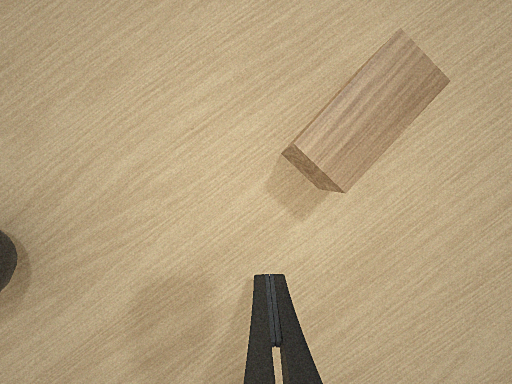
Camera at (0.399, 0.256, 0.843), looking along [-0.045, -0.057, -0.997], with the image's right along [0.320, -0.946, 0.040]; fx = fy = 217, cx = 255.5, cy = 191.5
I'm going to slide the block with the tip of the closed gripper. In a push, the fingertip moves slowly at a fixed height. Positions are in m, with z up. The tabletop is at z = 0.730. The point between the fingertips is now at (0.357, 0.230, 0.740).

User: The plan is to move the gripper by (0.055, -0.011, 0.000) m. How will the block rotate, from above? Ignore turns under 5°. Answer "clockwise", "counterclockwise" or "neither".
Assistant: neither

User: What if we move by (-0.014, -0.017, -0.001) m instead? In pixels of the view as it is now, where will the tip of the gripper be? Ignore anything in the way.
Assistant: (291, 312)

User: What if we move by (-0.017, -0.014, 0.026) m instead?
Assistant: (297, 362)

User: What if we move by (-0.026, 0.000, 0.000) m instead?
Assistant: (251, 325)
